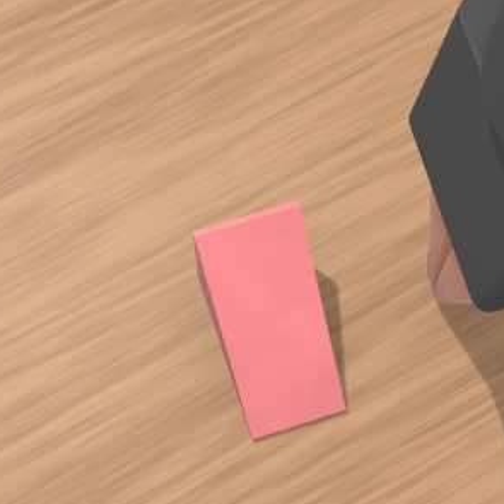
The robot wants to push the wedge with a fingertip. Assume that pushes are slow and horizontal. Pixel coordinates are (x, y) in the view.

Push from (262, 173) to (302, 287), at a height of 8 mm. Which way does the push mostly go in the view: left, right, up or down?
down

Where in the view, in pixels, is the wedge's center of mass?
(263, 306)

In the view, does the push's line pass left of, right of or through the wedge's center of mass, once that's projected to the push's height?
Right of it

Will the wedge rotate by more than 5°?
Yes.
